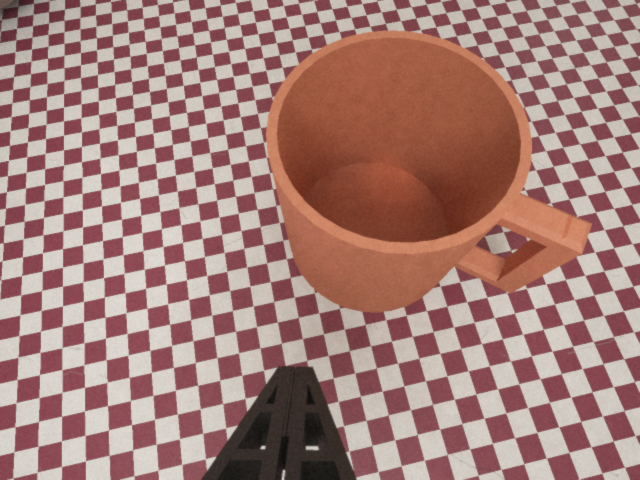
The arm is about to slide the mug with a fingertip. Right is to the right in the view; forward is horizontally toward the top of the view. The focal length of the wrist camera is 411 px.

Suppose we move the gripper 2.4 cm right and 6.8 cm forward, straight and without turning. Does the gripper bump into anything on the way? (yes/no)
yes

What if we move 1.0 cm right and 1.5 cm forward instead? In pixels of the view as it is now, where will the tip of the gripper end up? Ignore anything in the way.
(326, 332)

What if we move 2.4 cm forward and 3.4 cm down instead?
(302, 322)
